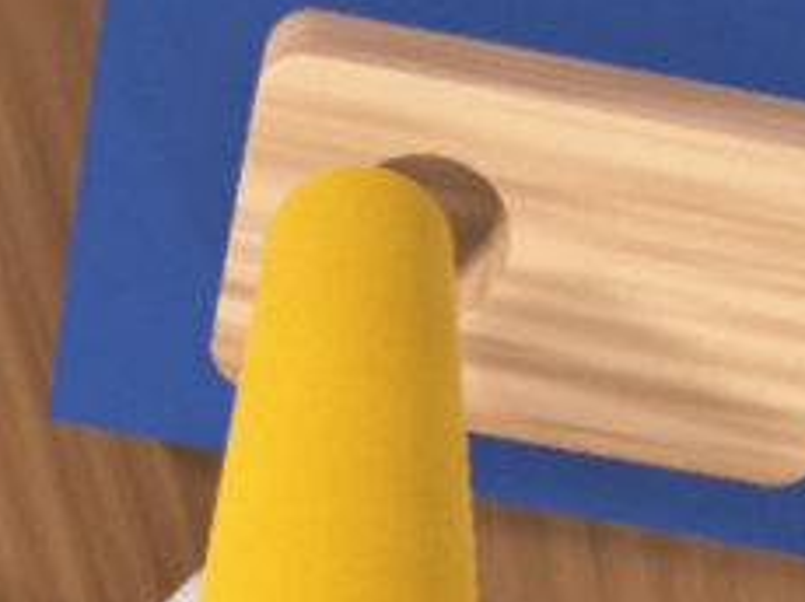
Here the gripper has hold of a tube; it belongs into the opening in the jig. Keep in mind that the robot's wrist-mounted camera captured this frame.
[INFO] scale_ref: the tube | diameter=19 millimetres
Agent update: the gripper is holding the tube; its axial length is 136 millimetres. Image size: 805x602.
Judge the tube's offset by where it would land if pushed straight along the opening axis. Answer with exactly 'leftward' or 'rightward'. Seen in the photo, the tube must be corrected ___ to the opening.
rightward
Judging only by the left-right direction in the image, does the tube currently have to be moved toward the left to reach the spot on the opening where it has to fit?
No
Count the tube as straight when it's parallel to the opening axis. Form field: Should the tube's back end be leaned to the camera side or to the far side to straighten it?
The back end should be leaned 2° to the camera side.
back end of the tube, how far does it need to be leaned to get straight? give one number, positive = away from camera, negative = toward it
-2°
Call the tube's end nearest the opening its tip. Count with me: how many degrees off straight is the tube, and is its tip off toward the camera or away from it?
2 degrees, toward the camera.
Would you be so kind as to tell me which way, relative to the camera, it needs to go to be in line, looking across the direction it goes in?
Away from the camera
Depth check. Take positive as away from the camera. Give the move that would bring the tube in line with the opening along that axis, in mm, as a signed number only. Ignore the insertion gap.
+5
